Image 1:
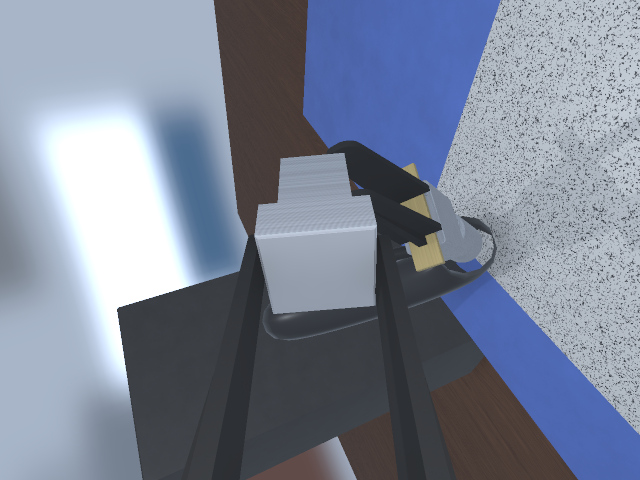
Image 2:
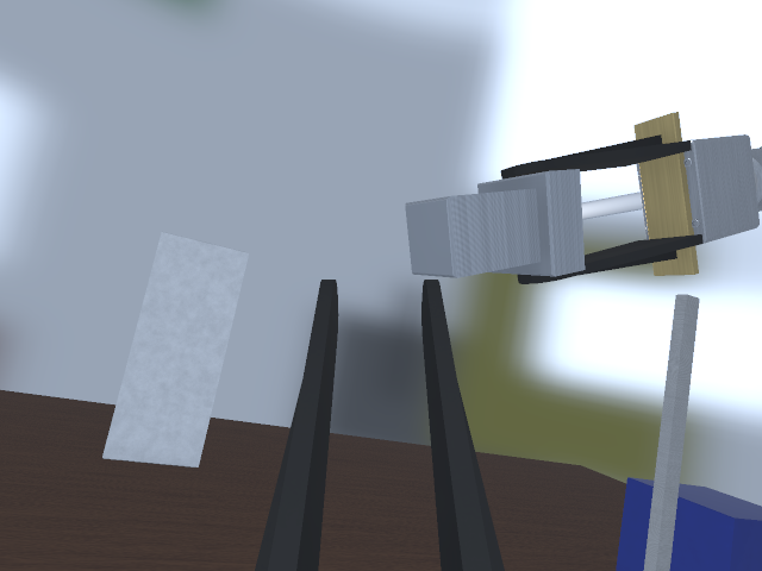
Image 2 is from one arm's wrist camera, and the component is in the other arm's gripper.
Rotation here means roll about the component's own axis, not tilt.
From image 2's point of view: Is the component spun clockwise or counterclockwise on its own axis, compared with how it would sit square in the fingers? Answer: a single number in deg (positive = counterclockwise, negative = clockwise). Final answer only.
-5

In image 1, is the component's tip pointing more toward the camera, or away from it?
away
